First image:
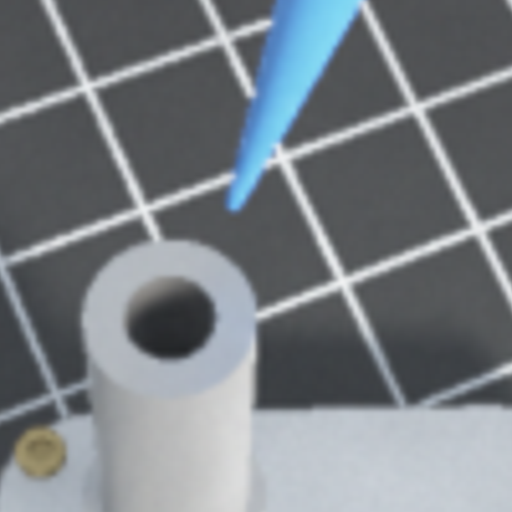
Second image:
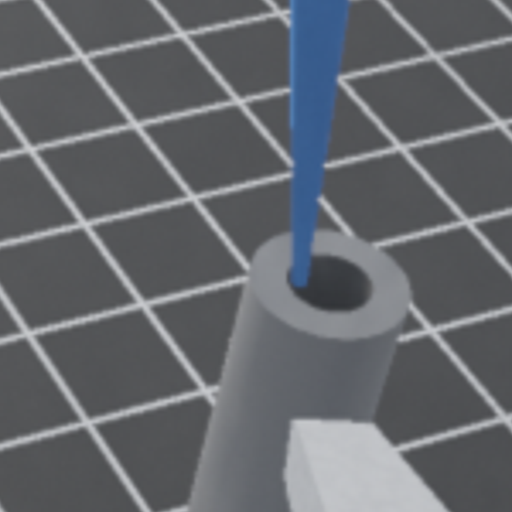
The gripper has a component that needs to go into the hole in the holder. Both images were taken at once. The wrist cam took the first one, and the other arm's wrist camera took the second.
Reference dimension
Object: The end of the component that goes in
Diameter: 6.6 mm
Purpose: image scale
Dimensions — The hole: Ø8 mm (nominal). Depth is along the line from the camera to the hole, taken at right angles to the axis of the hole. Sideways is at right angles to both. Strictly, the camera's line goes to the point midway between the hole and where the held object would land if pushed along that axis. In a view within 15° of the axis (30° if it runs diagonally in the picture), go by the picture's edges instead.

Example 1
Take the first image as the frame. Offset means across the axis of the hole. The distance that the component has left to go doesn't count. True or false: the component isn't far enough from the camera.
False
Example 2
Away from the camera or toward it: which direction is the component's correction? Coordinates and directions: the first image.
Toward the camera.
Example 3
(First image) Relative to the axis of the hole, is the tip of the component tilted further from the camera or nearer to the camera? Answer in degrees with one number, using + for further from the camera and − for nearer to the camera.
3
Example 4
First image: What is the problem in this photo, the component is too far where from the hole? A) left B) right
B
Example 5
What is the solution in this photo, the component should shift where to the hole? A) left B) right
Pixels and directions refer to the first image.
A
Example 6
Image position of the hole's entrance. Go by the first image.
(170, 318)
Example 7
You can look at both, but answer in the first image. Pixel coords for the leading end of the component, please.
(233, 201)
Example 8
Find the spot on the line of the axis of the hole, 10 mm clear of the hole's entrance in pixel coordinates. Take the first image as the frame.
(169, 271)
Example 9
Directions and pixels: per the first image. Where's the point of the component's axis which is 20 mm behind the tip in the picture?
(273, 105)
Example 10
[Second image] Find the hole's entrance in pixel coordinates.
(329, 283)
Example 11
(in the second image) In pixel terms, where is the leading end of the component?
(299, 281)
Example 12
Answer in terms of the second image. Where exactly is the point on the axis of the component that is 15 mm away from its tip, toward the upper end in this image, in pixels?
(309, 145)
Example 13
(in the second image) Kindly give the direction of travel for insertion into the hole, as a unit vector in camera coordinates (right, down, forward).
[-0.04, 0.70, 0.71]
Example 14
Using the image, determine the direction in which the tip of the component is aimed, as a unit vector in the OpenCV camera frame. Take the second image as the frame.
[0.10, 0.73, 0.67]
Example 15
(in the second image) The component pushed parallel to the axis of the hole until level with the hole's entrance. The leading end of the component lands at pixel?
(283, 339)
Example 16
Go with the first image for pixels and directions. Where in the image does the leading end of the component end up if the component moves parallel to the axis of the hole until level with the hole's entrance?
(232, 235)
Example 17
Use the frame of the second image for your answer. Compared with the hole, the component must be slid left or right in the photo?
Right
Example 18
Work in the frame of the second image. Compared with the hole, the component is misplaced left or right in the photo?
Left
